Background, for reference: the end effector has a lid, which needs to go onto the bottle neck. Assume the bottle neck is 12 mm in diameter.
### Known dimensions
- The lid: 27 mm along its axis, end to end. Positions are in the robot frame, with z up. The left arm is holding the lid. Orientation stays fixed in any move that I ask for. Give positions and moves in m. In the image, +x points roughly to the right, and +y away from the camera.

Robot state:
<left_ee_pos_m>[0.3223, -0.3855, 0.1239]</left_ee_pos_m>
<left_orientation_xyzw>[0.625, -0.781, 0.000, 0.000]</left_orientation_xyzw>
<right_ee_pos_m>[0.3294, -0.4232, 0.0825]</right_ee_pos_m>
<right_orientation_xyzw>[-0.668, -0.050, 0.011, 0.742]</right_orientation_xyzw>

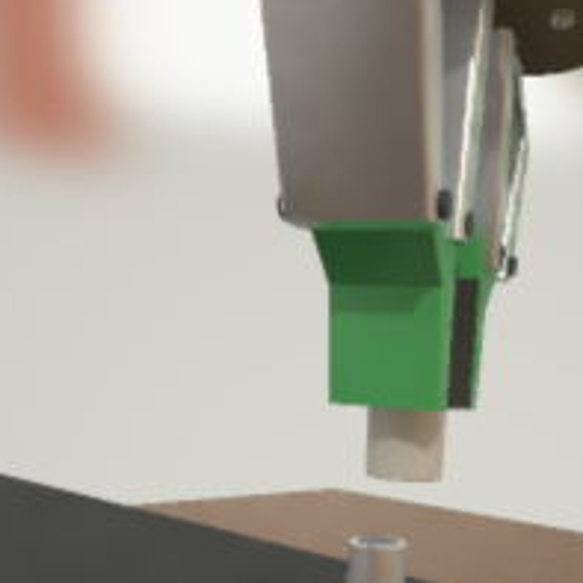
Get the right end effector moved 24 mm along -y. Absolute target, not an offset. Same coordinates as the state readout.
[0.3294, -0.4472, 0.0825]
